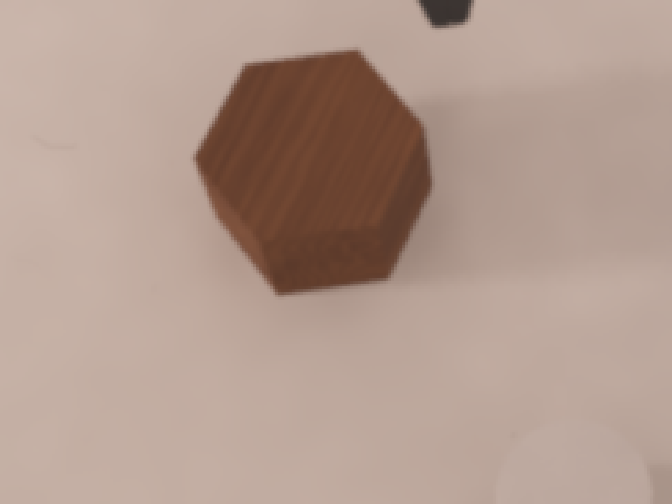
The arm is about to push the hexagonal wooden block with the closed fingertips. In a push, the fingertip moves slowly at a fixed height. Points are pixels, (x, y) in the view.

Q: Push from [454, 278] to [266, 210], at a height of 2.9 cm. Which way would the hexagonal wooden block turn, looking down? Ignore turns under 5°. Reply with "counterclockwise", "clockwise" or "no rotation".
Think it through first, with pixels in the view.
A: In the view, it goes mostly left.
The center of mass is at [317, 172]. Projected to the push's height, it's at [315, 163].
The push's line passes below the center of mass.
Pushing left, below the center of mass, turns it clockwise.
Answer: clockwise
